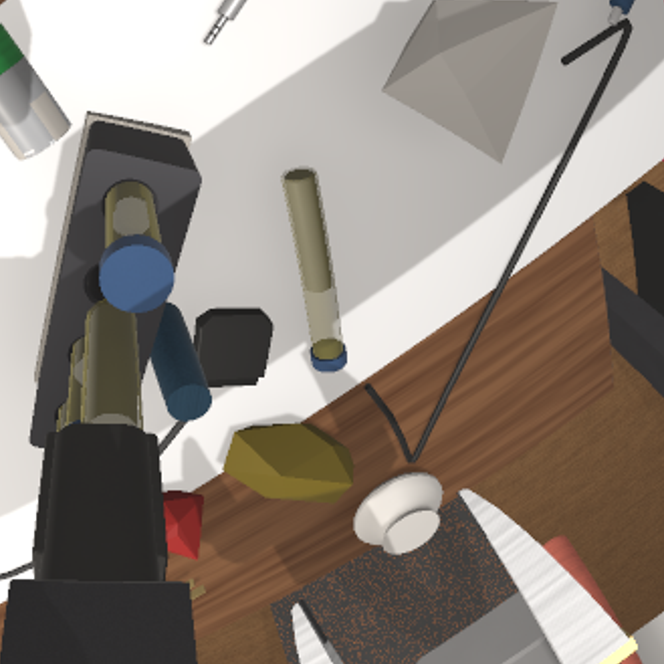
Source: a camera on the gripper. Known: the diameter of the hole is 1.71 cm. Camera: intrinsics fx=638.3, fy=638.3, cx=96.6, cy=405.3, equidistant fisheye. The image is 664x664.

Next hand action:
It's lined up and straight, so push it straight in.
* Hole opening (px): (110, 284)
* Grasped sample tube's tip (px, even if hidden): (111, 319)
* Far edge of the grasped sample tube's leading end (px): (111, 338)
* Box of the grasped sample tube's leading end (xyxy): [88, 299, 133, 338]
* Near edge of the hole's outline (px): (110, 263)
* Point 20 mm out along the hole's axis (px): (110, 310)
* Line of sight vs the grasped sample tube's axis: 29 deg
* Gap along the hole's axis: 0.0259 m
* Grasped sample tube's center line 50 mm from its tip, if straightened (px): (111, 411)
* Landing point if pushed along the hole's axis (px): (110, 285)
